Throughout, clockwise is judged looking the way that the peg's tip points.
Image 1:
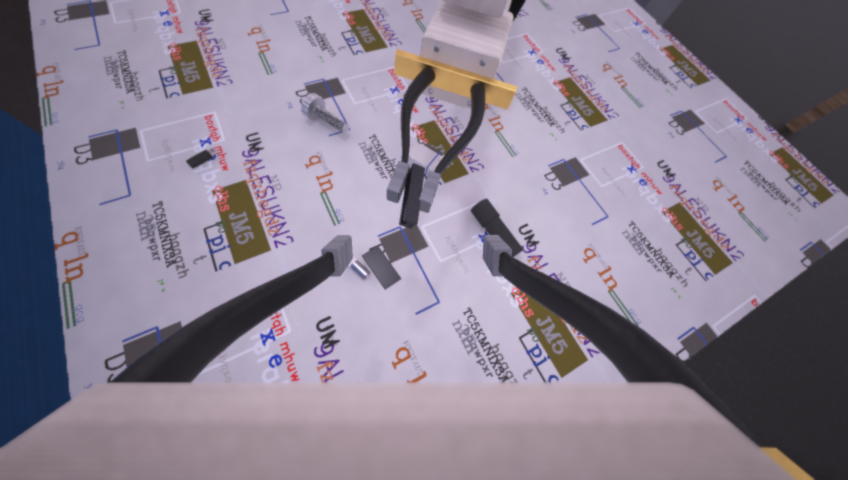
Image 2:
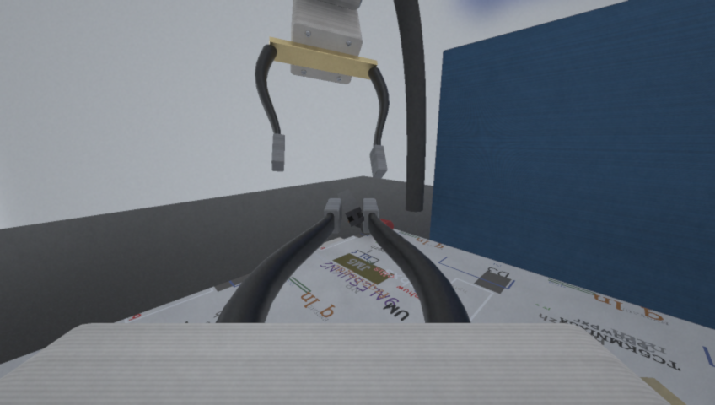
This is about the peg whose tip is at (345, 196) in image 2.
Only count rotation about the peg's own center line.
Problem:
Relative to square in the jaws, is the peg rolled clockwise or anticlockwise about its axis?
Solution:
anticlockwise

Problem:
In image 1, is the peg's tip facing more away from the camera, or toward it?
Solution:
toward

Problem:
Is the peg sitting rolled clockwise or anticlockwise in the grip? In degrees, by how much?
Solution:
22° anticlockwise
